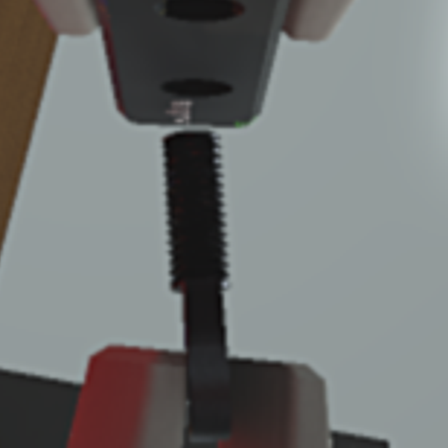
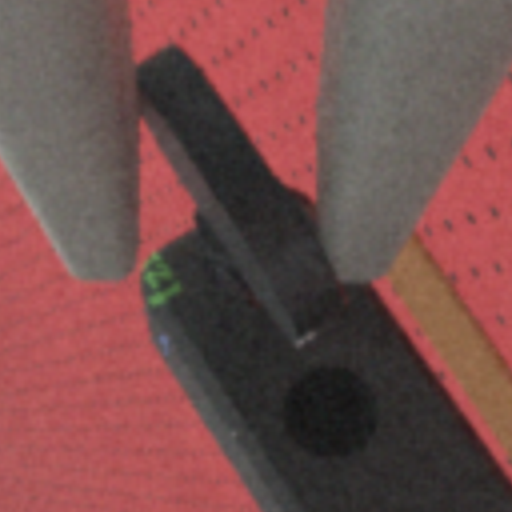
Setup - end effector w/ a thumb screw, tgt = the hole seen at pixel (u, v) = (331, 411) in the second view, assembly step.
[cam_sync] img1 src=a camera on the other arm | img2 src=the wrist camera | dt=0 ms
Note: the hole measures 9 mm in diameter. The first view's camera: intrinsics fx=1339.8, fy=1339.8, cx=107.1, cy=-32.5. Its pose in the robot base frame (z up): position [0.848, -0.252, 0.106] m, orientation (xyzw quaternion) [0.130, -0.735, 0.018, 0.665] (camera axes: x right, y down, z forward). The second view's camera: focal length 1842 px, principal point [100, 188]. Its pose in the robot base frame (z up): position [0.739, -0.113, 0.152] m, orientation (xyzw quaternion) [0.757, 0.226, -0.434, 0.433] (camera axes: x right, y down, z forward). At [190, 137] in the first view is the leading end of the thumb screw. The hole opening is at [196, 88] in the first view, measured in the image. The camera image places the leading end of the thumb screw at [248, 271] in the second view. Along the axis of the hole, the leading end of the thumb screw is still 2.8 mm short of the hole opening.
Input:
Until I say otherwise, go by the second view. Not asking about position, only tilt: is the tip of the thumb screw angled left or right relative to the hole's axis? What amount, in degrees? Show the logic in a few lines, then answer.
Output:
Tip at [248, 271]
30 mm back along its center line: [232, 186]
If it were straight, that would be at [243, 149]
The difference has a component of 9.1 px left
At about 12.51 px/mm, that's 9.1 / 12.51 = 0.7 mm
Its rear end leans asin(0.7 / 30) = 1° that way, so its tip points right
So: Right, 1°

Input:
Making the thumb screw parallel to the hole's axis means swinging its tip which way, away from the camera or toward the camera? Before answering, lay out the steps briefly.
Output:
If it were straight, the thumb screw would be seen about 19° from end-on
It's seen about 13° from end-on
Its rear end leans 19 - 13 = 6° toward the camera, so its tip points away from the camera
So: Toward

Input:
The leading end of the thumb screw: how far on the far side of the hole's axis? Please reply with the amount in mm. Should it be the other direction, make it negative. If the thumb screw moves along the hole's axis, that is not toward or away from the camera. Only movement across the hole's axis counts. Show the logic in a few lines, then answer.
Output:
The second view: tip at [248, 271], hole at [331, 411]
The first view: tip at [190, 137], hole at [196, 88]
Let g be the gap along the axis, d the offset away from the second view's camera, and s the offset to the right in the second view
s ≈ -8.1 mm
In the second view it looks 12.3 mm out along the axis: 0.26 g + 0.96 d + 0.09 s = 12.3
In the first view it looks 6.4 mm out along the axis: 0.97 g + 0.2 d - 0.14 s = 6.4
Solving: g = 2.8 mm, d = 12.8 mm
So: 12.8

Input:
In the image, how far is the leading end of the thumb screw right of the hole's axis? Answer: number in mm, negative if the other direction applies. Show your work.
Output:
Tip at [248, 271], hole at [331, 411]
Gap along the axis ≈ 2.8 mm
Pushed straight in, it lands at [248, 280]
Its miss has a component of 85.8 px left
Scale that way ≈ 10.54 px/mm
Offset = 85.8 / 10.54 = 8.1 mm
So: -8.1

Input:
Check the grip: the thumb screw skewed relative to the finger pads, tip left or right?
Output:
Right
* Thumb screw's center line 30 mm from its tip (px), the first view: [205, 373]
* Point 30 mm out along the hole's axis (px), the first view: [191, 343]
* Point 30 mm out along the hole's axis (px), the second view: [341, 314]
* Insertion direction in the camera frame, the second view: [0.09, 0.37, 0.93]
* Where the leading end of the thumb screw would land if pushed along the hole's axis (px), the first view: [191, 115]

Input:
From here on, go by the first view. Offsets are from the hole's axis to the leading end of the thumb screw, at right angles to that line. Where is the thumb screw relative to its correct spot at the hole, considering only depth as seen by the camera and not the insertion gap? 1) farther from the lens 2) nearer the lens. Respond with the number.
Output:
1

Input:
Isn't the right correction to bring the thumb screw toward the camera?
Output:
Yes
